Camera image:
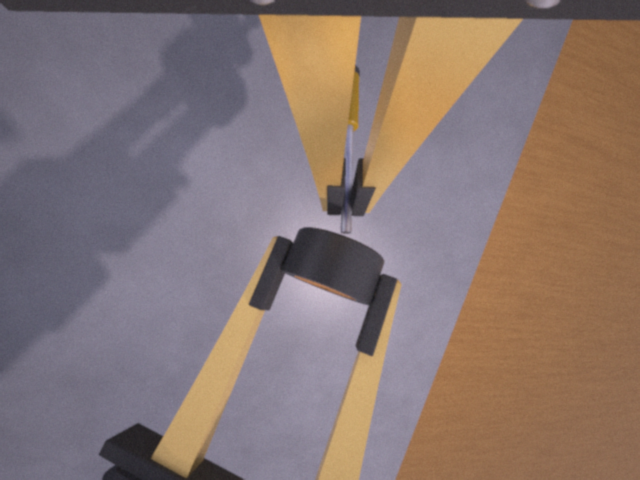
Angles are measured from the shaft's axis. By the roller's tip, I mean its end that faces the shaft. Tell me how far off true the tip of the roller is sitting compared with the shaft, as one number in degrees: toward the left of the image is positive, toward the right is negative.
-18°

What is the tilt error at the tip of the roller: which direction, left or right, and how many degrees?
Right, 18°

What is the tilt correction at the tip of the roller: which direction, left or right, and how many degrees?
Left, 18°

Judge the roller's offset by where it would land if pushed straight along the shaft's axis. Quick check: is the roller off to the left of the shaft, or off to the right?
It's off to the left.

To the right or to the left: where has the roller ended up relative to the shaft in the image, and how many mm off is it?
To the left, 2.0 mm

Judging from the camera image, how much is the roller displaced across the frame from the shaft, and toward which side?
2.0 mm toward the left
